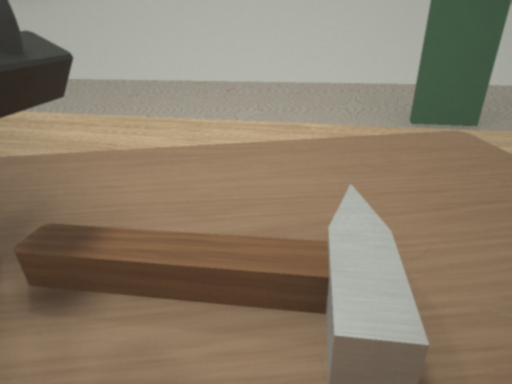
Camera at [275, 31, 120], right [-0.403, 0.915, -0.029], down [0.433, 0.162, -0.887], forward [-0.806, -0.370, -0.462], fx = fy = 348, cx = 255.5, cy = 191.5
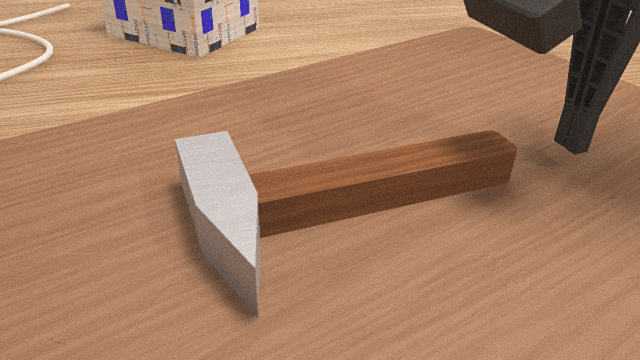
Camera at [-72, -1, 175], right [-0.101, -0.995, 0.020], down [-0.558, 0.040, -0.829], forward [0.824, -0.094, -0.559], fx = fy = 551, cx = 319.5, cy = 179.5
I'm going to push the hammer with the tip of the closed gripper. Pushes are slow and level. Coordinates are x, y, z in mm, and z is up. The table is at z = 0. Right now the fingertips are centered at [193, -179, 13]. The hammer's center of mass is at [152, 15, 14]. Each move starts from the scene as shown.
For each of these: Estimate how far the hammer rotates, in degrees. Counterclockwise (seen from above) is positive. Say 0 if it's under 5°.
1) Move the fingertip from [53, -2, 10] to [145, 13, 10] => 0
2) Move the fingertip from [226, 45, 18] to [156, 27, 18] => 9
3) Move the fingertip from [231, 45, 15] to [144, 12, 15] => 0
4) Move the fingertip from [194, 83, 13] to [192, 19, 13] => -29
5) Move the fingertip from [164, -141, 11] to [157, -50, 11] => 11
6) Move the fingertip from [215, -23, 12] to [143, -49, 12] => -34
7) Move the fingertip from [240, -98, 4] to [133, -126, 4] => -29
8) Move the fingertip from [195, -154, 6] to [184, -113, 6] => 0
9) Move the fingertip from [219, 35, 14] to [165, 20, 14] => 0
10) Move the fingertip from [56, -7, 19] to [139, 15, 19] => -16
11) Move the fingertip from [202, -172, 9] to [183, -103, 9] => 0
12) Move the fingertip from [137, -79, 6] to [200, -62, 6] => 30
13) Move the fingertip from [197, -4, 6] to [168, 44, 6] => 35
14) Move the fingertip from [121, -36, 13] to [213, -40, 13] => 46
